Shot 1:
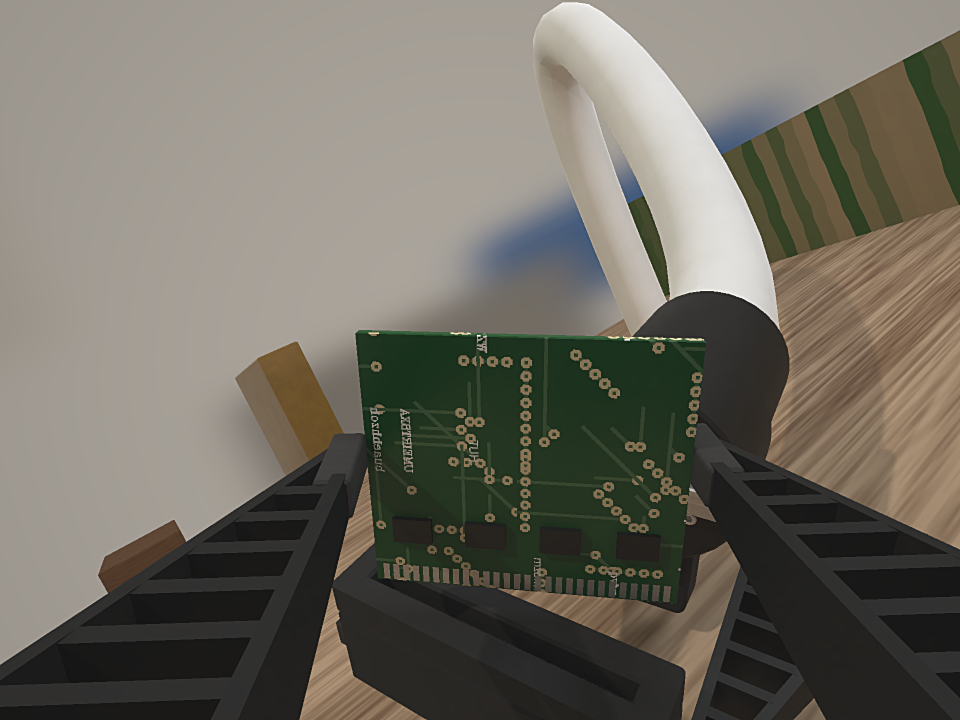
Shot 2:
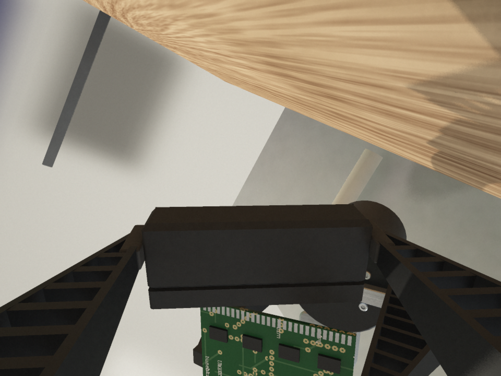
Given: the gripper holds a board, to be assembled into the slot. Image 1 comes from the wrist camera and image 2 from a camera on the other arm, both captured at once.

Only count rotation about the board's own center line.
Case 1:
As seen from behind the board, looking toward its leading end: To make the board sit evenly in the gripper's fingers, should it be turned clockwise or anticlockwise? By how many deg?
Anticlockwise, 10 degrees
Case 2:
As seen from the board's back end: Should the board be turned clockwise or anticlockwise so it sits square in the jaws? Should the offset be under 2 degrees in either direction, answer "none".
Anticlockwise
